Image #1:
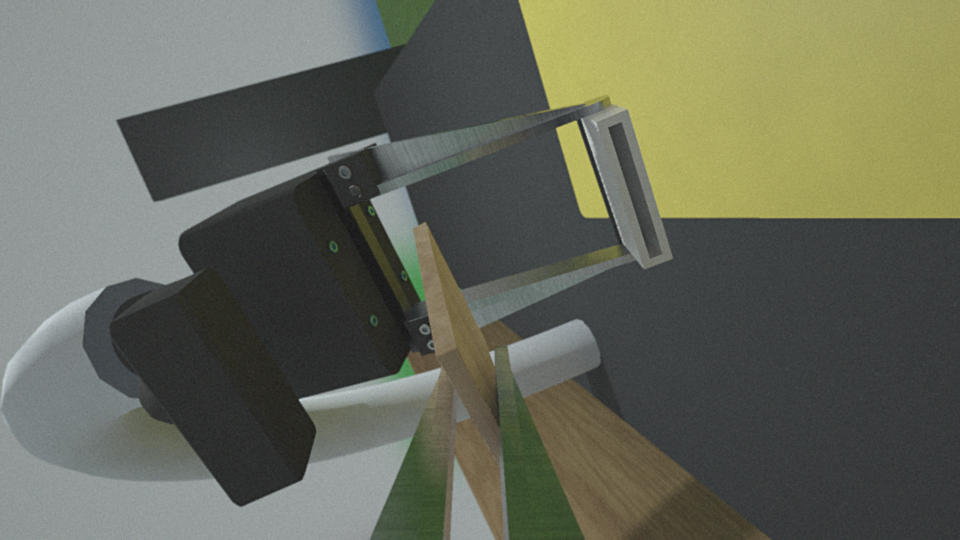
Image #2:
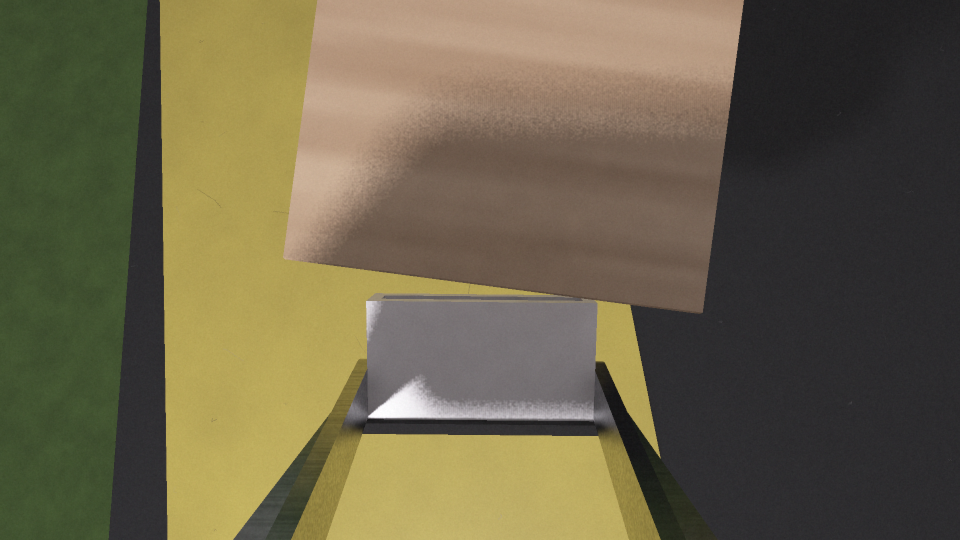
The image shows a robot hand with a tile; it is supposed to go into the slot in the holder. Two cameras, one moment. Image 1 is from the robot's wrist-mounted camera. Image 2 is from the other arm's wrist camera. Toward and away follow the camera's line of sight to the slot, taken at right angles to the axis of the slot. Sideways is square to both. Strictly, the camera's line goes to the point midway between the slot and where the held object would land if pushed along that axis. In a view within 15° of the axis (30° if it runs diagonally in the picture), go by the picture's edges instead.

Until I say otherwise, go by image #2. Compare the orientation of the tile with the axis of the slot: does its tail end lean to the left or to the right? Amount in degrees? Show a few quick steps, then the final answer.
Leading end at x=493, y=286
30 mm back along its center line: x=527, y=29
If it were straight, that would be at x=497, y=14
The difference has a component of 32.2 px to the right
At about 8.89 px/mm, that's 32.2 / 8.89 = 3.6 mm
Its tail end leans asin(3.6 / 30) = 7° that way, so its leading end points to the left
Answer: 7 degrees right
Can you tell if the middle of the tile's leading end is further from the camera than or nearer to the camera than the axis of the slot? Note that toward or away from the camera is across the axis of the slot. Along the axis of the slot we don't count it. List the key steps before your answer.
Image #2: leading end at x=493, y=286, slot at x=482, y=298
Image #1: leading end at x=451, y=287, slot at x=636, y=193
Let g be the gap along the axis, d the offset away from image #2's camera, and s the offset to the right in image #2
s ≈ 1.8 mm
In image #2 it looks 1.4 mm out along the axis: 0.98 g + 0.18 d = 1.4
In image #1 it looks 58.6 mm across the axis (down is positive): -0.87 d + 0.5 s = 58.6
Solving: g = 13.6 mm, d = -66.3 mm
Answer: Nearer
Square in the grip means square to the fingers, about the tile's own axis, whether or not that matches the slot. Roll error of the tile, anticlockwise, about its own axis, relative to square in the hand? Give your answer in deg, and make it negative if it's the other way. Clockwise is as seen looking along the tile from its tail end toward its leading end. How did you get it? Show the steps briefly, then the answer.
Across its leading end, its midline runs from x=289, y=259 to x=694, y=312
Square in the fingers, that would run from x=326, y=262 to x=713, y=318
So it's rolled about 22° anticlockwise
Answer: 22
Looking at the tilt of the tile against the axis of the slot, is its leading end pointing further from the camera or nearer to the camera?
Nearer
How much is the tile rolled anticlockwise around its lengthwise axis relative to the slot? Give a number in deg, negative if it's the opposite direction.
1
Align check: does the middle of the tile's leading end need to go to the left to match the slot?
Yes
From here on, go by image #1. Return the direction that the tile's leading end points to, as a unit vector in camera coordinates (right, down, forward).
[-0.19, -0.41, 0.89]
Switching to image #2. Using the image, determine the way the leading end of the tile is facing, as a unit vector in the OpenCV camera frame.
[-0.13, 0.99, 0.00]
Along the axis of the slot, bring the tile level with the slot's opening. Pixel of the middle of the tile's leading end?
x=492, y=398
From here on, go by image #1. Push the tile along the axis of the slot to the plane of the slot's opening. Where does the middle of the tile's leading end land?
x=452, y=271
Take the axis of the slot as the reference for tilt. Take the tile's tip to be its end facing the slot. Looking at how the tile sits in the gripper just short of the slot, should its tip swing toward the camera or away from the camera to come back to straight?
Its tip should swing 7° away from the camera.
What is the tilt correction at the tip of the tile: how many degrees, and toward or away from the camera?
7° away from the camera
